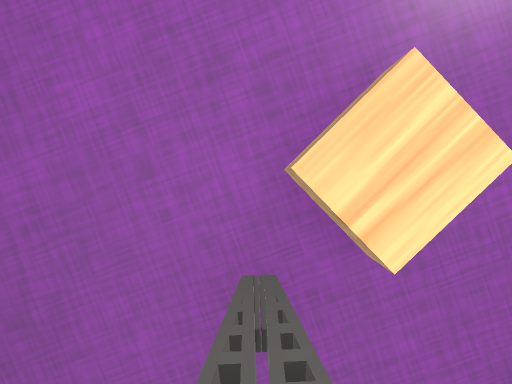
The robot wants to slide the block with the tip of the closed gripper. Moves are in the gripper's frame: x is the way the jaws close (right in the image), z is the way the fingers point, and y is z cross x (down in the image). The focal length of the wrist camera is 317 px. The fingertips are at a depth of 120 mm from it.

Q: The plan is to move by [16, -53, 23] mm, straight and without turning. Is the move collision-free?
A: No.

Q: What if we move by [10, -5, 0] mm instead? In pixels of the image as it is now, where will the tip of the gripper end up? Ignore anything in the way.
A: [285, 274]

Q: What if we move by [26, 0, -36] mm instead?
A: [357, 373]
